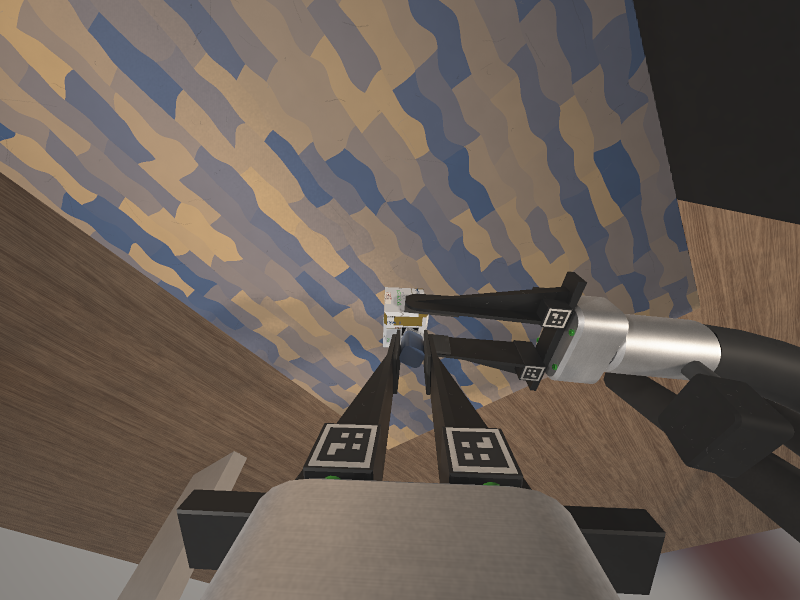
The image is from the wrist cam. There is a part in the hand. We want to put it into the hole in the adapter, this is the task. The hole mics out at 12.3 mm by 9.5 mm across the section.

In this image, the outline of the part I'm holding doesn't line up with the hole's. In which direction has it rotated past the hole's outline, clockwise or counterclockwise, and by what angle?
Clockwise, 20°.

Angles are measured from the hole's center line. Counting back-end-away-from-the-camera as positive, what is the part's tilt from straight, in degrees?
-19 degrees

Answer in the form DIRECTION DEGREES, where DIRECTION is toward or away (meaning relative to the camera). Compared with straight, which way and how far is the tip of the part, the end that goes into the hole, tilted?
away 19

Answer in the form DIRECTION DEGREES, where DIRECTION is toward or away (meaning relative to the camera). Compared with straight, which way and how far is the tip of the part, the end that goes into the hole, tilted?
away 19

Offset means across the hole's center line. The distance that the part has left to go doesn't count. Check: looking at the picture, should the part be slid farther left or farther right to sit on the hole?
Farther left

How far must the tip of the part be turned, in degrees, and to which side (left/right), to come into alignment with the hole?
3 degrees, left

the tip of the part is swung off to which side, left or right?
right
